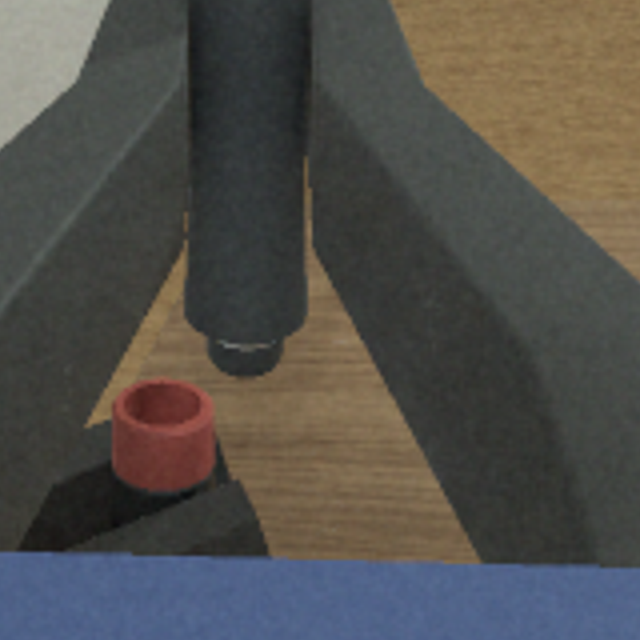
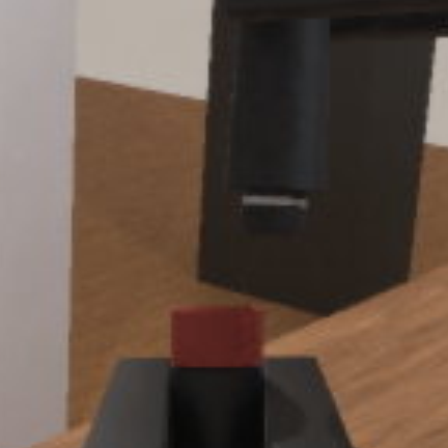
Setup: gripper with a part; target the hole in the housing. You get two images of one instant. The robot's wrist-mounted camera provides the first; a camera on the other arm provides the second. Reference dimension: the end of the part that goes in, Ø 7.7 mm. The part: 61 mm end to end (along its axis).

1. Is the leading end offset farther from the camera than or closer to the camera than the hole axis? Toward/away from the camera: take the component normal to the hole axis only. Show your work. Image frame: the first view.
The first view: leading end at [244, 357], hole at [162, 404]
The second view: leading end at [272, 235], hole at [216, 307]
Let g be the gap along the axis, d the offset away from the first view's camera, and s the offset to the right in the first view
s ≈ 8.2 mm
In the first view it looks 4.5 mm out along the axis: 0.84 g + 0.53 d - 0.01 s = 4.5
In the second view it looks 6.8 mm across the axis (right is positive): -0.97 d + 0.26 s = 6.8
Solving: g = 8.5 mm, d = -4.8 mm
Answer: closer
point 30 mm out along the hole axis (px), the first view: [163, 137]
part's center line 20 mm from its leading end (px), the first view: [247, 180]
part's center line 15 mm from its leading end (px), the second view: [279, 110]
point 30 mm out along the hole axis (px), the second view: [214, 47]
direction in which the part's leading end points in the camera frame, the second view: [-0.05, 1.00, 0.06]
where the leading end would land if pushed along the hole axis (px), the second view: [272, 305]
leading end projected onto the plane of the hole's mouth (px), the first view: [243, 432]
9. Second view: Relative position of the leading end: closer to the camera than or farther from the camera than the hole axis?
farther
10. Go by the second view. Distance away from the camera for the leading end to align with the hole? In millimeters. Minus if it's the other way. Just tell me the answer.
-6.8
